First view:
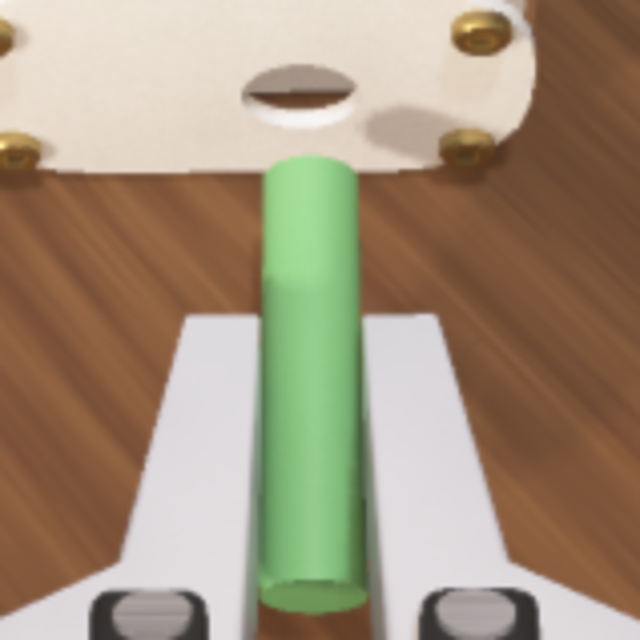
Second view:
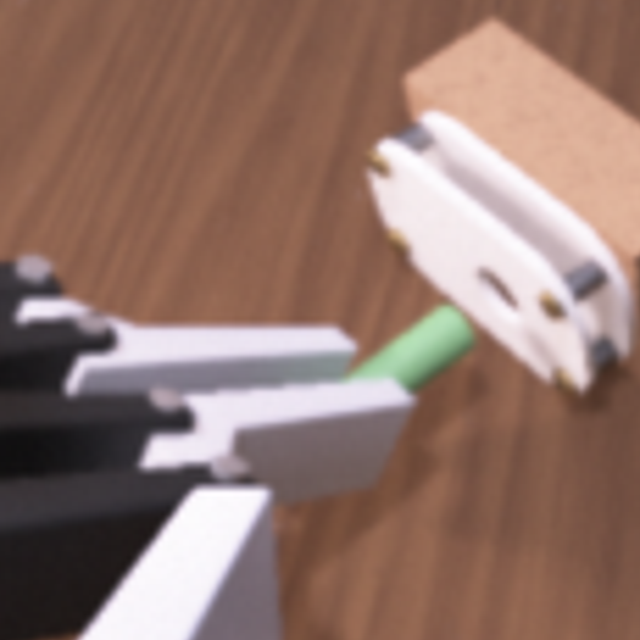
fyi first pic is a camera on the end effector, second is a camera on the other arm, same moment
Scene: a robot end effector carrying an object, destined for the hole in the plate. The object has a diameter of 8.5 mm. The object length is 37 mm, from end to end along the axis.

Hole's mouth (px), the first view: [300, 96]
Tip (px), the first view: [310, 179]
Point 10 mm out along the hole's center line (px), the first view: [301, 191]
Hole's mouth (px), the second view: [498, 294]
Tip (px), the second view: [459, 327]
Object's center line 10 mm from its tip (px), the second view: [411, 363]
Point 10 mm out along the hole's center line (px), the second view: [451, 329]
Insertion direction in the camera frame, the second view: [0.72, -0.53, 0.46]
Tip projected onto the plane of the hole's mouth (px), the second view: [501, 295]
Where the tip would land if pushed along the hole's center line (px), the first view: [309, 95]
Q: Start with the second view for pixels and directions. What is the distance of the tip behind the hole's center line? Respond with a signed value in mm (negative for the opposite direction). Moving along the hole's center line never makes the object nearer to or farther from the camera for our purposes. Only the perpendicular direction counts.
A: -1
